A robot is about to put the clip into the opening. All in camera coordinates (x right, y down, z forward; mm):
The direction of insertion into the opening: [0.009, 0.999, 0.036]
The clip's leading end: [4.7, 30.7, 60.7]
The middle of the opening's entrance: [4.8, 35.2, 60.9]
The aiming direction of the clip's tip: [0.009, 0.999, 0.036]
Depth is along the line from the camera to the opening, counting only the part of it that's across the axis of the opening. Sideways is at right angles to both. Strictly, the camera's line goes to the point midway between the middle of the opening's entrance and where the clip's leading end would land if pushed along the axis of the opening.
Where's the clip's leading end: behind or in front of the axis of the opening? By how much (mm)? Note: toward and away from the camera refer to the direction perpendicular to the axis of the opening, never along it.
0.0 mm
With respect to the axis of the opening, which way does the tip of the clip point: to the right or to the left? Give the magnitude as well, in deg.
0.0 degrees
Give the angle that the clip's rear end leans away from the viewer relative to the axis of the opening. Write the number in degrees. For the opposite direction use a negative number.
0.0
